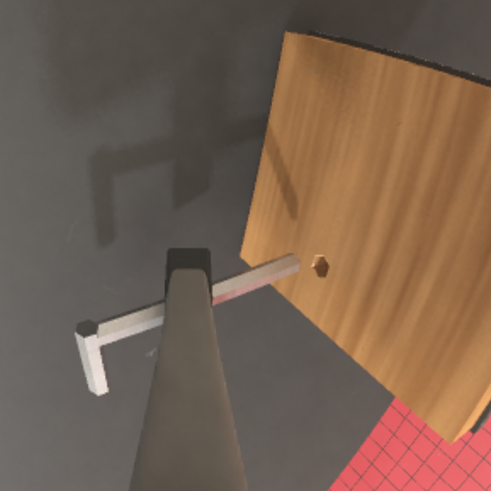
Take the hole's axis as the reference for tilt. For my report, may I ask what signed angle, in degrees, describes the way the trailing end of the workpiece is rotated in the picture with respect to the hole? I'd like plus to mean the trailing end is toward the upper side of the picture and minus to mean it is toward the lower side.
-9°
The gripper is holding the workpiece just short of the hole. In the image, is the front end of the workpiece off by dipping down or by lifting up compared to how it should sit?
up
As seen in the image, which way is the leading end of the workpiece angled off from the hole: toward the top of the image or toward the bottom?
top
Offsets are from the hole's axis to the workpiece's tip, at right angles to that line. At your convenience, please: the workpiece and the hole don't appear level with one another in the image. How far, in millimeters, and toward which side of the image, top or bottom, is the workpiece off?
Toward the top, 2.7 mm
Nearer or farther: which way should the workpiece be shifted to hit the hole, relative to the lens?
Nearer
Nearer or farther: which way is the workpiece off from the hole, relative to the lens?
Farther
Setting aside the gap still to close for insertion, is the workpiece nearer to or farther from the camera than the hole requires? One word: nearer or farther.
farther
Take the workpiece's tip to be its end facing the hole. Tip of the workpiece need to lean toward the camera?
No
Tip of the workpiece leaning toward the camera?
Yes
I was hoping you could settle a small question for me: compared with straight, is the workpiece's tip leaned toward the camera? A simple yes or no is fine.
Yes
